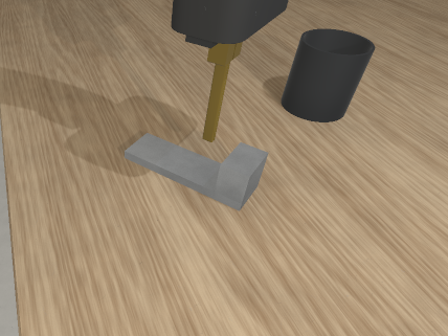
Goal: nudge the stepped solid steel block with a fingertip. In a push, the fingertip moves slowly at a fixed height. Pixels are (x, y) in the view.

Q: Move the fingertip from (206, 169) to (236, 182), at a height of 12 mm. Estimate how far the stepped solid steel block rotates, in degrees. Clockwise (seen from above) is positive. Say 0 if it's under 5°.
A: 0
